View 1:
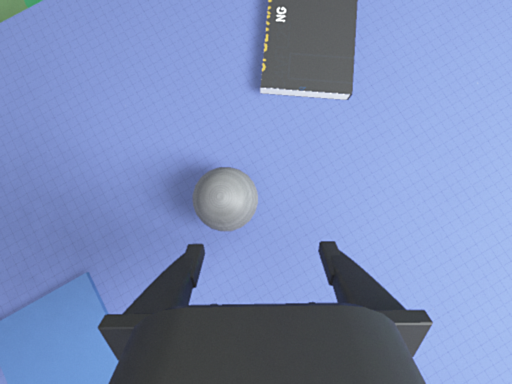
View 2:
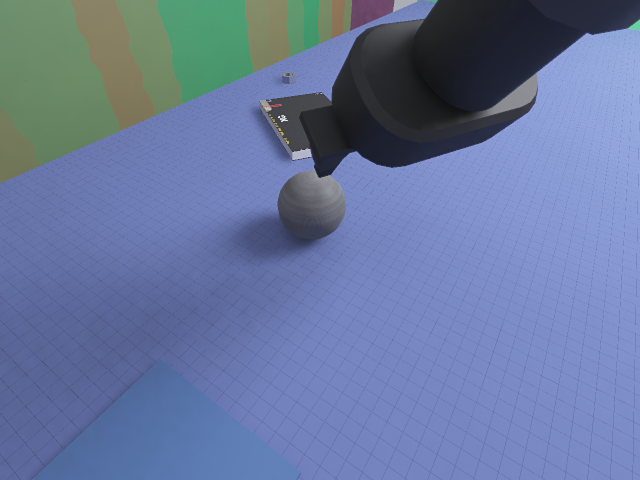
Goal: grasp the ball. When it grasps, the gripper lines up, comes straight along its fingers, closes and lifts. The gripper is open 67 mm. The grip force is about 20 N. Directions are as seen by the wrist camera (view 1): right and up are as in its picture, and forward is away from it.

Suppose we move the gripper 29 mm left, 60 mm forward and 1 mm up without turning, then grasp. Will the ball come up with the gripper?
No.
